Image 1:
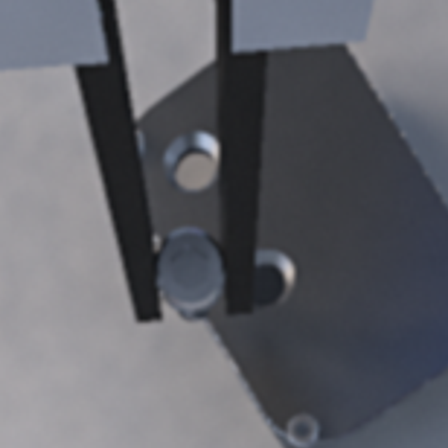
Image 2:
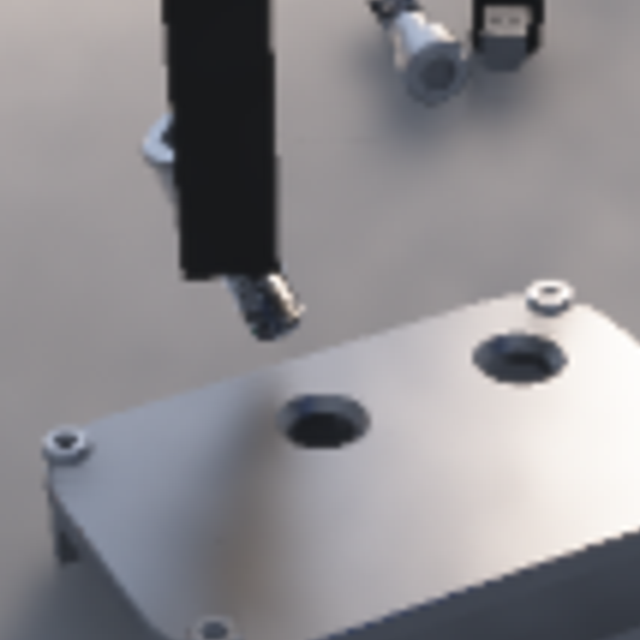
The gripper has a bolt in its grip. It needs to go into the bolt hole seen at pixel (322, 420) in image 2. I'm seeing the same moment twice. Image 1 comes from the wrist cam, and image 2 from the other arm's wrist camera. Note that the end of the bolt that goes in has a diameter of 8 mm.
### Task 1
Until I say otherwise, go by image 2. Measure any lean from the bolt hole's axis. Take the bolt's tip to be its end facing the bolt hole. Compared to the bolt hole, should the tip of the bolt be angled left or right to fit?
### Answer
Left.
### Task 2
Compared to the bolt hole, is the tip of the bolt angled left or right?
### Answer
Right.
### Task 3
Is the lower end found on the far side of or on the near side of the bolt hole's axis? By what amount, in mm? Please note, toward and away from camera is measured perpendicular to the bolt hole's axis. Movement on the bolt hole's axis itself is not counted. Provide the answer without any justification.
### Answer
15.2 mm to the far side
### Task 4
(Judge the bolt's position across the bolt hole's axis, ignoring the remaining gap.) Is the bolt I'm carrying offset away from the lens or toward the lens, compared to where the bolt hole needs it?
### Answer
It's offset away from the lens.
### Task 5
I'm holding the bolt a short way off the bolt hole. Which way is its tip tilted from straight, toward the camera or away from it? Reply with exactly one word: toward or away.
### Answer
away
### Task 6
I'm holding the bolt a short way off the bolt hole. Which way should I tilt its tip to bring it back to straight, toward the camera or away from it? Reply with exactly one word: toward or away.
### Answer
toward
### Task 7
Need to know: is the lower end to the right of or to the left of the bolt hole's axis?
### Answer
left
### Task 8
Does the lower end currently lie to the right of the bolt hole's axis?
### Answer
no
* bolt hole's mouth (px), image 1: (264, 279)
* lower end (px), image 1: (193, 302)
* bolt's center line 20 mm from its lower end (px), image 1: (191, 284)
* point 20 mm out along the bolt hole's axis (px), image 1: (253, 222)
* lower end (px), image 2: (277, 322)
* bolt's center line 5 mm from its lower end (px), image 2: (264, 296)
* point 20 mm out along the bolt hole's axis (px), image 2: (322, 293)
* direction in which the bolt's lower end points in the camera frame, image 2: [0.38, 0.58, 0.72]
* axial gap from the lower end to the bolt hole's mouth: 6.0 mm
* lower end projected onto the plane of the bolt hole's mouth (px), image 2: (277, 358)
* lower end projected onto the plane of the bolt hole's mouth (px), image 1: (198, 316)
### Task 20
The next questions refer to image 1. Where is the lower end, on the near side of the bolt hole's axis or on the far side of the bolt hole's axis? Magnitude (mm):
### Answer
2.7 mm to the near side
